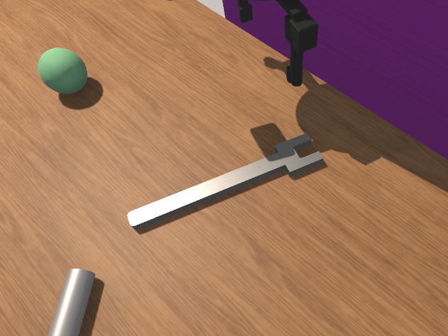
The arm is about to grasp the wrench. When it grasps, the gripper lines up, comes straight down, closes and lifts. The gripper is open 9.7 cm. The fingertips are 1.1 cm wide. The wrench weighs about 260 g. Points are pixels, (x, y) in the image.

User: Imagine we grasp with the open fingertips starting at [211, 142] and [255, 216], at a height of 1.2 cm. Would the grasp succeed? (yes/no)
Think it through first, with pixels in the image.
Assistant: Way in: clear.
Between the pads: nothing. They close 0.2 cm short of it.
Answer: no
